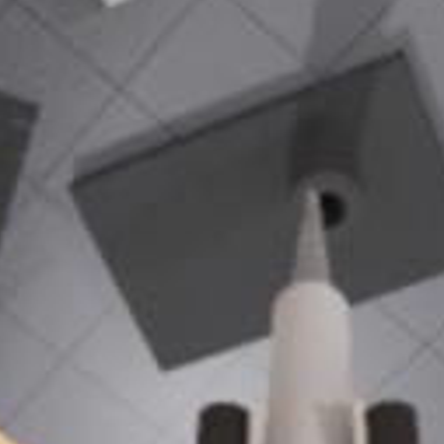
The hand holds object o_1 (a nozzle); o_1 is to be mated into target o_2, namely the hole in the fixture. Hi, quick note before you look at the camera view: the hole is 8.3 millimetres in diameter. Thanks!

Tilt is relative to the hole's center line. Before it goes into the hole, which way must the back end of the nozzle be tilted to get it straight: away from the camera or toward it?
The back end must be tilted 11° toward the camera.
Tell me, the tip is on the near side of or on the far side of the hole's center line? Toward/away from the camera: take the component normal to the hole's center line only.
near side
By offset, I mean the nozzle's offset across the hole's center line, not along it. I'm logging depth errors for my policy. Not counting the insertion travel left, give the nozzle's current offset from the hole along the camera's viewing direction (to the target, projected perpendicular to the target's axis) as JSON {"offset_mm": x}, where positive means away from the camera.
{"offset_mm": -7}
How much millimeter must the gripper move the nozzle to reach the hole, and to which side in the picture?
3 mm to the right
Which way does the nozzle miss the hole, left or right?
left
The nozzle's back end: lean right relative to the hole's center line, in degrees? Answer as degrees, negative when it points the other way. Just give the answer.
-1
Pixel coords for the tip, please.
(312, 191)
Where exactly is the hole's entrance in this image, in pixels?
(327, 210)
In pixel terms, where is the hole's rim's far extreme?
(327, 228)
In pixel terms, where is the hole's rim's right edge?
(346, 210)
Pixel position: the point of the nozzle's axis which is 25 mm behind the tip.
(311, 258)
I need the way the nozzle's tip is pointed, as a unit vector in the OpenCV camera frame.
[0.00, -0.51, 0.86]
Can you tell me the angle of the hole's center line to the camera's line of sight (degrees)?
20
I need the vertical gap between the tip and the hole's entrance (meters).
0.006
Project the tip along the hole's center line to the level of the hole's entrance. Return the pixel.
(312, 182)
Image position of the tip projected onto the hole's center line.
(327, 220)
